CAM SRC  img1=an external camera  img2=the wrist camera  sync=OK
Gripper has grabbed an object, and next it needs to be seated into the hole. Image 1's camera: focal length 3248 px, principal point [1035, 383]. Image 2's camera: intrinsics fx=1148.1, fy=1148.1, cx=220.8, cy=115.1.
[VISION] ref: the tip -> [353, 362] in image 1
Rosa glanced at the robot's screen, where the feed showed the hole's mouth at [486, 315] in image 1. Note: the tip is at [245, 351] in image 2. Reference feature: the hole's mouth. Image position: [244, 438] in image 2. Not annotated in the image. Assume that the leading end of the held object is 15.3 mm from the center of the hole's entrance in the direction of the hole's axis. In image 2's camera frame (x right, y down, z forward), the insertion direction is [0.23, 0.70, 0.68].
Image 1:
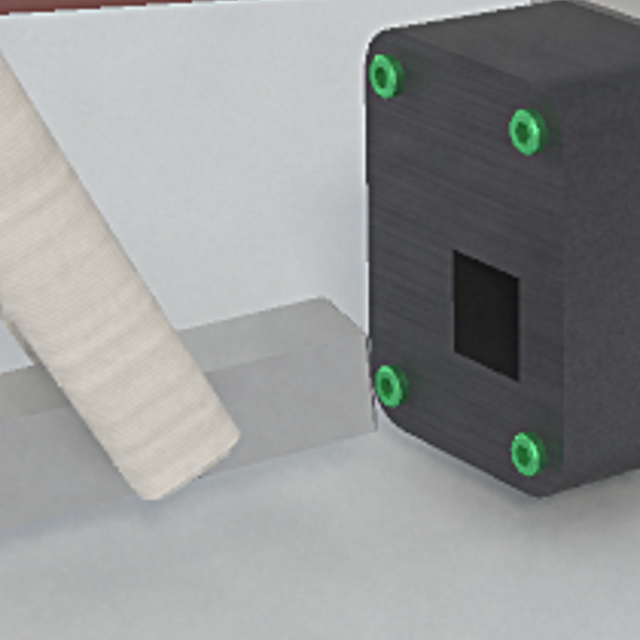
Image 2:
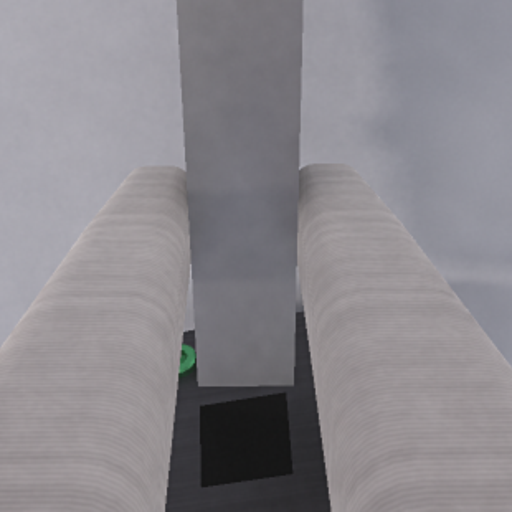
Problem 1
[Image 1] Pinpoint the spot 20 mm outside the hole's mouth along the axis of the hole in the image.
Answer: [335, 352]
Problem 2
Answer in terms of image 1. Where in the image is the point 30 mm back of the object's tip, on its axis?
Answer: [87, 428]
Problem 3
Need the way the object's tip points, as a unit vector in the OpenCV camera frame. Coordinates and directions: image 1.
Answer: [0.84, -0.24, 0.49]
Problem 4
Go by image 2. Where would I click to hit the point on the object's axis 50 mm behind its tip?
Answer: [240, 29]
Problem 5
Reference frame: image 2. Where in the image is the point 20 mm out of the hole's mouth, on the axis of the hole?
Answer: [209, 357]
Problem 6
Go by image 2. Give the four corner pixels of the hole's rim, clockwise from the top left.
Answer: [199, 405], [286, 392], [293, 474], [201, 487]
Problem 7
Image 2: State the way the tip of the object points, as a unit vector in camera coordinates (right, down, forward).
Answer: [0.02, 0.78, 0.62]
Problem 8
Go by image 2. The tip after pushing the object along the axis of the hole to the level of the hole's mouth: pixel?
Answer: [269, 413]
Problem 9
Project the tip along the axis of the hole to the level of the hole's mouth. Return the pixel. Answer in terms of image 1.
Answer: [466, 334]
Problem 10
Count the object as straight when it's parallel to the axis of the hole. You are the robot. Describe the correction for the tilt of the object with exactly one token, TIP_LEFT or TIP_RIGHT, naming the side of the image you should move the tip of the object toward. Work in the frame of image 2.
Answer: TIP_RIGHT
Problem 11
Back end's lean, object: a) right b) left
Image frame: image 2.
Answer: a
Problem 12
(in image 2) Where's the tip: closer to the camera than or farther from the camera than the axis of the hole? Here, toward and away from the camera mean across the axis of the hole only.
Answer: Farther
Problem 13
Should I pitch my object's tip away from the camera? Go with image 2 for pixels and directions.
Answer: Yes.
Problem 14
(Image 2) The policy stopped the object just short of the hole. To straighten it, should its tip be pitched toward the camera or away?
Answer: Its tip should be pitched away from the camera.
